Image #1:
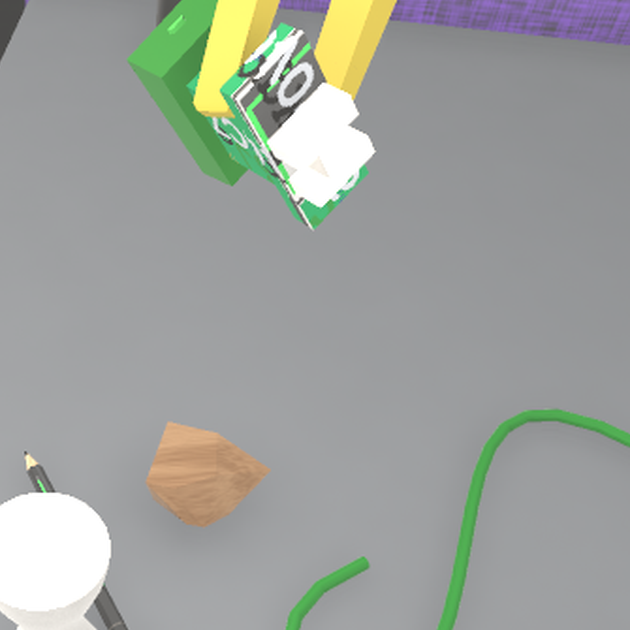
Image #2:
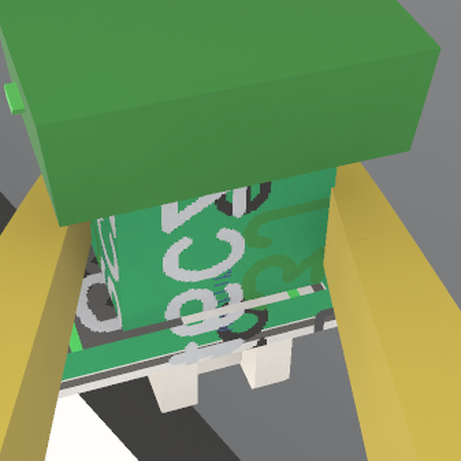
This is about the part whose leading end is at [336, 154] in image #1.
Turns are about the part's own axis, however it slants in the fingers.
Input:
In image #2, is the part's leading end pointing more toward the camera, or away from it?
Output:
Away
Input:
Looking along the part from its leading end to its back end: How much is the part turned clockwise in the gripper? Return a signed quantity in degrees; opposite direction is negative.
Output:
18
